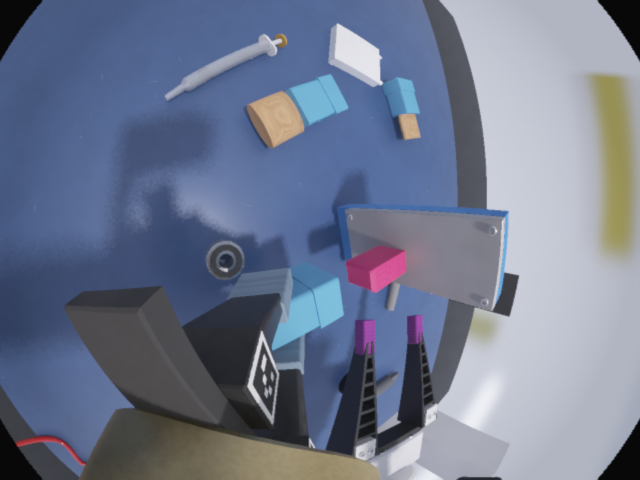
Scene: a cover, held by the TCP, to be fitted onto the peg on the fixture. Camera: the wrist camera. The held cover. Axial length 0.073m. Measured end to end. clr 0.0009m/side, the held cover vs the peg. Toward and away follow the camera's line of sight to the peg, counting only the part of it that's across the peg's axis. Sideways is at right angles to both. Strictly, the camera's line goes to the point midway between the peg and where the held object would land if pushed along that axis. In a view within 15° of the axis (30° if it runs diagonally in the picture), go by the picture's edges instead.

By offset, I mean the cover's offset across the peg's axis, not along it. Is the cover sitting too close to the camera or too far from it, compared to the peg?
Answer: Too far

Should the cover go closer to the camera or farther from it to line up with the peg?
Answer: Closer

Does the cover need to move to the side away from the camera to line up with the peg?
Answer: No

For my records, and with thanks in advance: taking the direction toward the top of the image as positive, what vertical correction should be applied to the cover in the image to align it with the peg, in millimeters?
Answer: -4.7 mm

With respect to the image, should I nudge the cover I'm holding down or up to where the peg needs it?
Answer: down

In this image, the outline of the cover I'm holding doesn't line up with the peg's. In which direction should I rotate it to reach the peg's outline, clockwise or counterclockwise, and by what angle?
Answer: Counterclockwise, 3°.

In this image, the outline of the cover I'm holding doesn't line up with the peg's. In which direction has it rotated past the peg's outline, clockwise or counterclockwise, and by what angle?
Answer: Clockwise, 3°.

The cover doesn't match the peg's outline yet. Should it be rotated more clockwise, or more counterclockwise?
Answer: It should be rotated more counterclockwise.
